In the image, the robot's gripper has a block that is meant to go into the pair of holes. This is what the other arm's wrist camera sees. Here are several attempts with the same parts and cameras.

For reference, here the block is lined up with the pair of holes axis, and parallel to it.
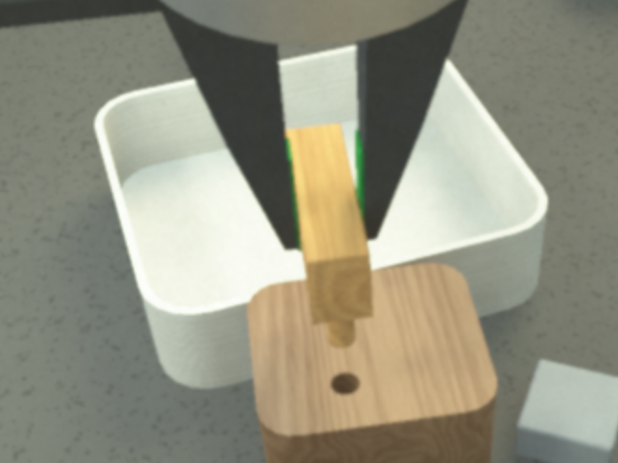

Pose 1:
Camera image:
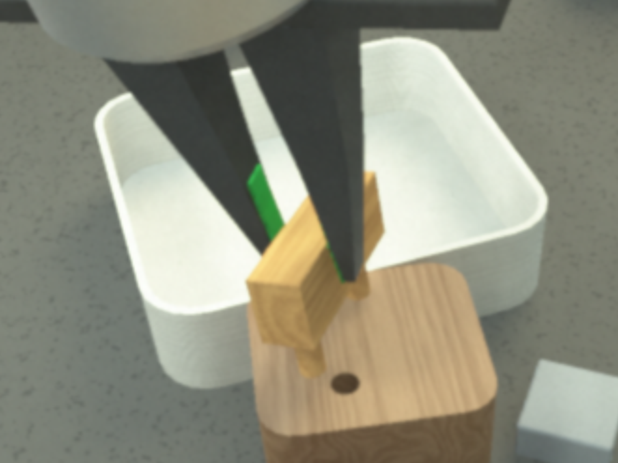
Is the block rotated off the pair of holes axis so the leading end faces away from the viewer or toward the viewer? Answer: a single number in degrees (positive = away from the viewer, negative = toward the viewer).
-7
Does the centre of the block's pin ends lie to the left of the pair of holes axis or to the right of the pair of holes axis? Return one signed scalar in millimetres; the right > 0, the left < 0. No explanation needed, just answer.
0
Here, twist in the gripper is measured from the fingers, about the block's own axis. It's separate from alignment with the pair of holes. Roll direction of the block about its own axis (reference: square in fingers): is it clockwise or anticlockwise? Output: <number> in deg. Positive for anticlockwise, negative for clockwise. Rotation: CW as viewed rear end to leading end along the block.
0
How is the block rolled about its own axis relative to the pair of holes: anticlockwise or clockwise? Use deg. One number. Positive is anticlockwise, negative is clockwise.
-29
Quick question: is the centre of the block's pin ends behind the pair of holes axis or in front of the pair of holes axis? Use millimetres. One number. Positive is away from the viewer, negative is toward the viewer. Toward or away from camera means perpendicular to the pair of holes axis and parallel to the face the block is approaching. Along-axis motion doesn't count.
0
